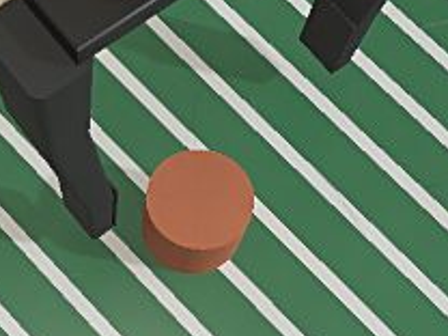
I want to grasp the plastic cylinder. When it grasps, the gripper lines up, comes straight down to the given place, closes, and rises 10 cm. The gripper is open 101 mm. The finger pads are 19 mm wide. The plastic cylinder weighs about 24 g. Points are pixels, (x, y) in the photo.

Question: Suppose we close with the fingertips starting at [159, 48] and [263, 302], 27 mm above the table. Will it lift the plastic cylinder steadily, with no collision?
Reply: No.
